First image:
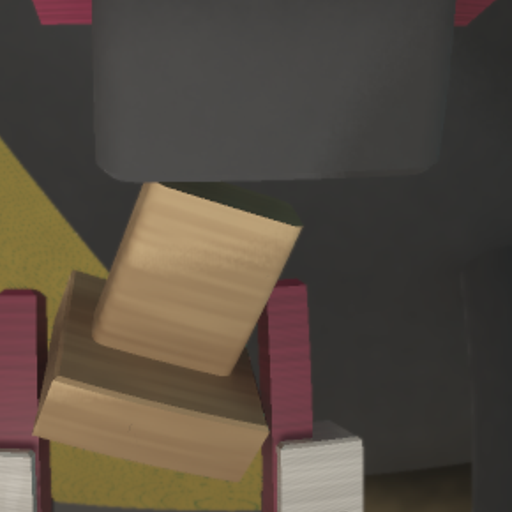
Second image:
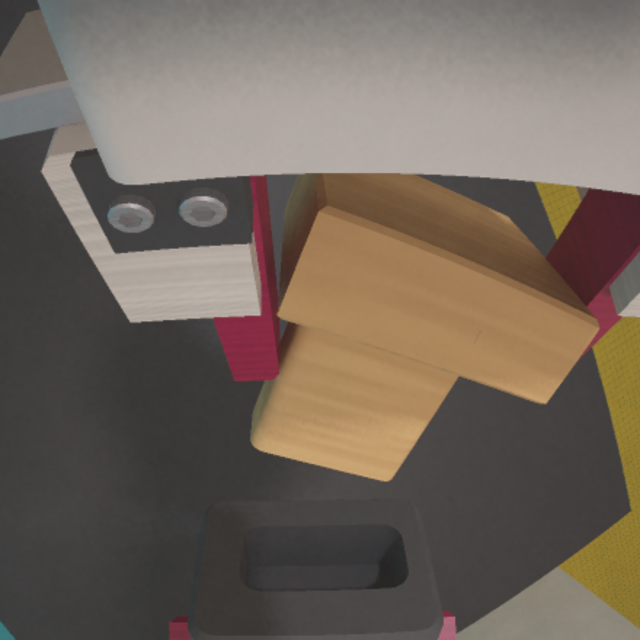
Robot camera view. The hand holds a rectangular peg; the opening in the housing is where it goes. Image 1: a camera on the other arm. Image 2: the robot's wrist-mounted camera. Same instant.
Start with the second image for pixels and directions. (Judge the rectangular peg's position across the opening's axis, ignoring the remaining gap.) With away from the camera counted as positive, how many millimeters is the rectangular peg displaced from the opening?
19 mm

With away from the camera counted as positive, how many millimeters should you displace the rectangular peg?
-19 mm

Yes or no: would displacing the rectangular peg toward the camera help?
Yes

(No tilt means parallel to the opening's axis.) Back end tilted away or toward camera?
toward

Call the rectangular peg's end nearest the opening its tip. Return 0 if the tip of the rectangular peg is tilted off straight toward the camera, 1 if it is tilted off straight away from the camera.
1

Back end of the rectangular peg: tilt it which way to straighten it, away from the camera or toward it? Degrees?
Away from the camera, 2°

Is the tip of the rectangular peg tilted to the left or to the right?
The tip is tilted to the left.

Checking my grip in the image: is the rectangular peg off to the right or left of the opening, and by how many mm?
Left, 1 mm

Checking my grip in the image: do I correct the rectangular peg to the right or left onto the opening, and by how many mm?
Right, 1 mm

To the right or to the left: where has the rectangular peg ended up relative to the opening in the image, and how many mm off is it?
To the left, 1 mm
